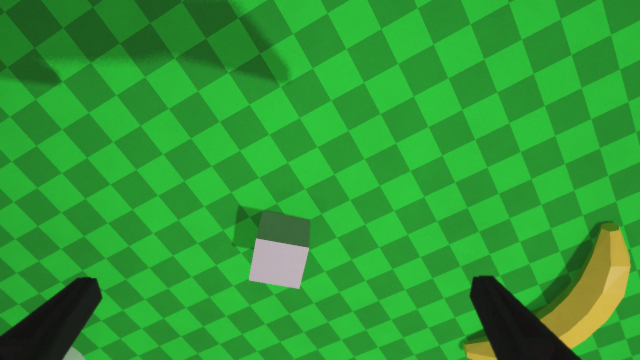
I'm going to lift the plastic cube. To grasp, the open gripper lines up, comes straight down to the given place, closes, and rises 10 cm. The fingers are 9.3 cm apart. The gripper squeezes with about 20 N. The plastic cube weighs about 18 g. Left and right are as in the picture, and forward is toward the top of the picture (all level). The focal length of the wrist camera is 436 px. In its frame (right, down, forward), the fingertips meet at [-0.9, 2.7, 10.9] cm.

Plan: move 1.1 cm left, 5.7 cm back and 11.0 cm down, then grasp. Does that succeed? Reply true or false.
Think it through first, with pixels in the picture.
Open fingertips: [197, 233] and [371, 232]
Their height above the table: 1.3 cm
Way in: clear.
The fingers overlap it by 1.4 cm from their tips.
Width at the pads: 2.7 cm
Once gripped, the pads press on it about 5° from head-on.
Weight: about 18 g
Center of mass: [280, 248], 1.1 cm horizontally from the middle of where it's gripped
The pads can hold that.
Answer: true

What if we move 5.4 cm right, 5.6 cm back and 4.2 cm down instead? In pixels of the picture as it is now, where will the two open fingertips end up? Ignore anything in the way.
[317, 328] and [553, 327]

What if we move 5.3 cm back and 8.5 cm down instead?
[206, 255] and [399, 254]

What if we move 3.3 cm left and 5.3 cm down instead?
[76, 188] and [333, 187]

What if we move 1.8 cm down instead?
[129, 245] and [451, 243]

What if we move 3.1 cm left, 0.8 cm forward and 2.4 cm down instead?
[26, 211] and [343, 210]

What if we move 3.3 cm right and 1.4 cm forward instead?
[225, 243] and [619, 241]
